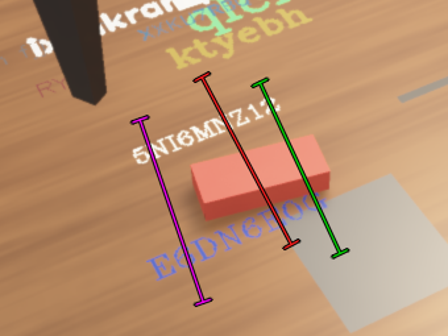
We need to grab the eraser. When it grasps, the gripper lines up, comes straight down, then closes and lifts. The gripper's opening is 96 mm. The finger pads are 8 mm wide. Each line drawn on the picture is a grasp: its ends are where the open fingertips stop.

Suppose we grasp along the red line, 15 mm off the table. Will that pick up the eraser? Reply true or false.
false
